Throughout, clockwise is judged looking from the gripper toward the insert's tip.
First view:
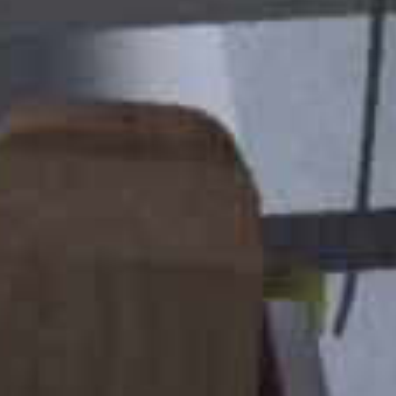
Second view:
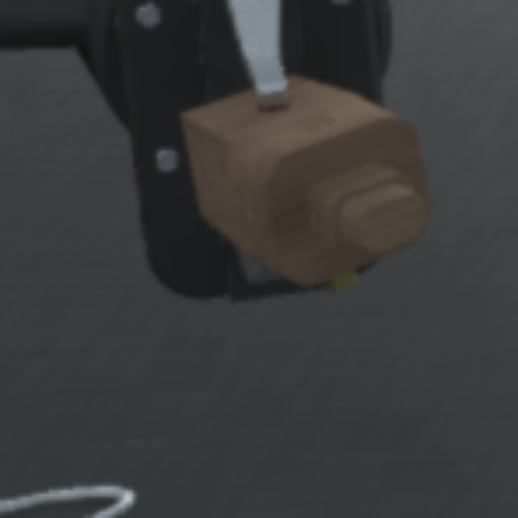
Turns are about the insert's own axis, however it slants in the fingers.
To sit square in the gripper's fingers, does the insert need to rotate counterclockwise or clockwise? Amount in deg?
5 degrees counterclockwise
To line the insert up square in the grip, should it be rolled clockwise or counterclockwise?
Counterclockwise
